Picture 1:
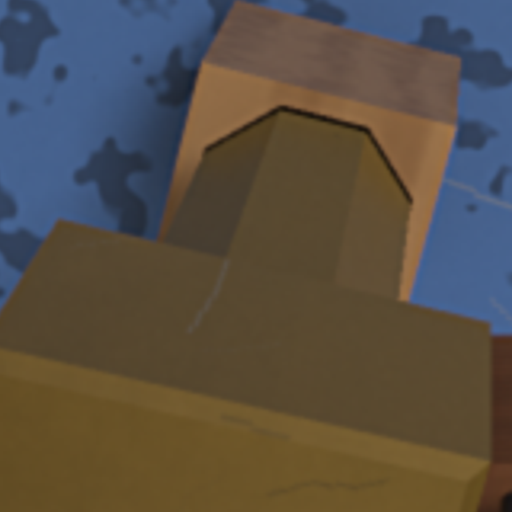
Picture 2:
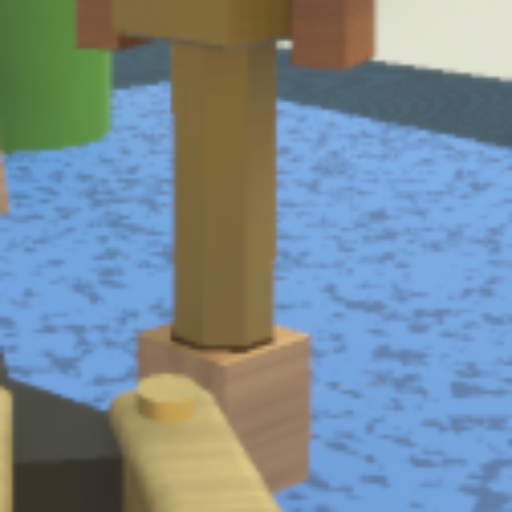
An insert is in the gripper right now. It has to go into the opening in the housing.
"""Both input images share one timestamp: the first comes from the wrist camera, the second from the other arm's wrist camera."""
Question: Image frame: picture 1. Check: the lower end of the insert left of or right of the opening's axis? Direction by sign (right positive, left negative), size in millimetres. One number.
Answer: 0.0
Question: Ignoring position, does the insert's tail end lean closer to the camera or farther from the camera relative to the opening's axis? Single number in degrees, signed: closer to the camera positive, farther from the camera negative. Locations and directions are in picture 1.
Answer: 0
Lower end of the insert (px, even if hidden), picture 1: (298, 215)
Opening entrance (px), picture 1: (298, 215)
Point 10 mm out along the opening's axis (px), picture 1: (288, 249)
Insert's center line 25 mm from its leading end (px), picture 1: (271, 310)
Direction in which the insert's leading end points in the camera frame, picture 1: [-0.10, -0.22, 0.97]
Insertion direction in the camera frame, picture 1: [-0.10, -0.21, 0.97]
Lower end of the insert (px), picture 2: (222, 333)
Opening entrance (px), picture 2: (222, 334)
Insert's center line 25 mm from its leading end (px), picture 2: (223, 199)
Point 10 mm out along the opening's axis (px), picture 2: (223, 281)
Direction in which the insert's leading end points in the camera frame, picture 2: [0.01, 0.99, 0.14]
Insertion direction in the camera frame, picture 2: [0.01, 0.99, 0.13]
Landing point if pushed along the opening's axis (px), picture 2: (222, 334)
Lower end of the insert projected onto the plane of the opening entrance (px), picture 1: (298, 215)
